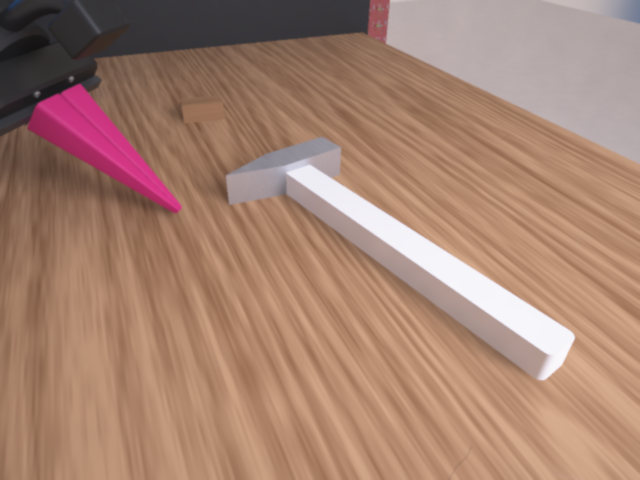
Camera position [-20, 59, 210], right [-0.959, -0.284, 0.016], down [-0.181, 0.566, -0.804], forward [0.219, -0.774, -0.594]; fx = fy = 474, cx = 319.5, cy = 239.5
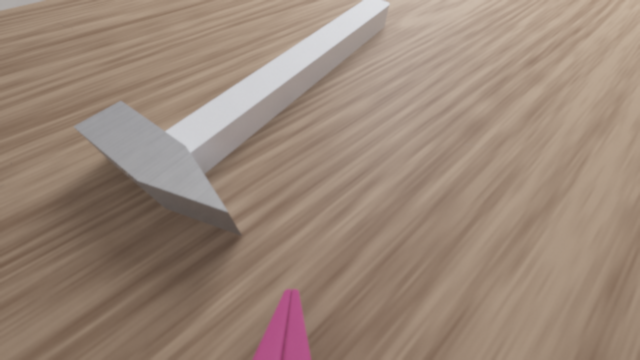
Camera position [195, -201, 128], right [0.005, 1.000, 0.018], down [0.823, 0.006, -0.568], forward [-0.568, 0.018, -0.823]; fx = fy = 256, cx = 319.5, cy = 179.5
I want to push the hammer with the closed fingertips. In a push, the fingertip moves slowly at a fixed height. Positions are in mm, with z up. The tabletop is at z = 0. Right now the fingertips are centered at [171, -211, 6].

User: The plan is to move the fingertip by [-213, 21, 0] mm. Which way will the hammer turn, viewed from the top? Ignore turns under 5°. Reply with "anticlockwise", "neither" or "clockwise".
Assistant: anticlockwise
